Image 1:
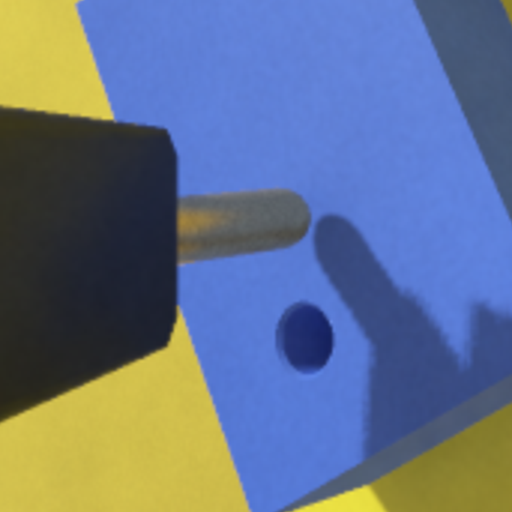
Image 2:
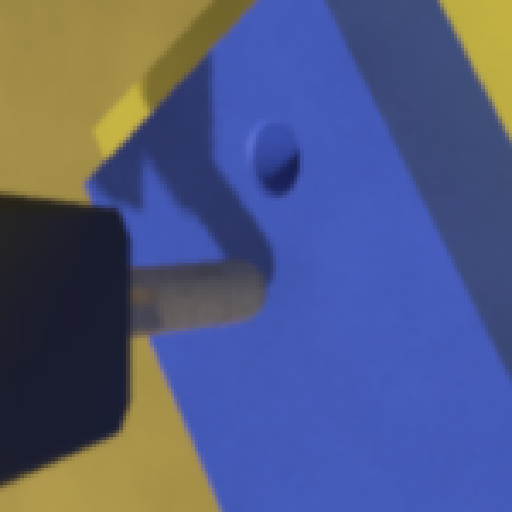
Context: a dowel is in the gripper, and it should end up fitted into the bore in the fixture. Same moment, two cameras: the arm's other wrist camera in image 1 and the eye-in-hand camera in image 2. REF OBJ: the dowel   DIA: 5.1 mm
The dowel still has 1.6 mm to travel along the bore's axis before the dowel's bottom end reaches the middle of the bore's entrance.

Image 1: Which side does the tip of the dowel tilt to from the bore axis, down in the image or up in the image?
Up
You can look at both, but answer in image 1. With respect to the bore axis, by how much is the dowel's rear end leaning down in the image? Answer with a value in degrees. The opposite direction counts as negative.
+3
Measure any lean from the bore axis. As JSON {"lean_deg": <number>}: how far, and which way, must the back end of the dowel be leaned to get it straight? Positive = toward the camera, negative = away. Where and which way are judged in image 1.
{"lean_deg": 3}
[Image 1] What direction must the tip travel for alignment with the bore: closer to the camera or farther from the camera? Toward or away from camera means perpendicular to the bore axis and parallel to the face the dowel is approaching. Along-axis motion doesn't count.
Farther
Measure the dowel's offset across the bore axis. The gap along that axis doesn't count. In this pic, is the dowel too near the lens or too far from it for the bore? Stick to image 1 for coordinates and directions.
Too near
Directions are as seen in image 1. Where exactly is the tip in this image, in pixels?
(302, 216)
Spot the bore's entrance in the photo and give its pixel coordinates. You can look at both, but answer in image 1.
(304, 340)
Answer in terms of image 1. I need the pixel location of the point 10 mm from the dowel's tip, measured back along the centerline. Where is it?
(199, 228)
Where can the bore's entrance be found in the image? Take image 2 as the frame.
(272, 157)
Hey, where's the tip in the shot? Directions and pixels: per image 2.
(258, 288)
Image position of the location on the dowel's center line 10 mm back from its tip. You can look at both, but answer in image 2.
(152, 300)
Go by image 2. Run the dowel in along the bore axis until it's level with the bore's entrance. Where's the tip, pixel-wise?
(274, 286)
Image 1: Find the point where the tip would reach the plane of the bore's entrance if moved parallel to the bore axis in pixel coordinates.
(315, 215)
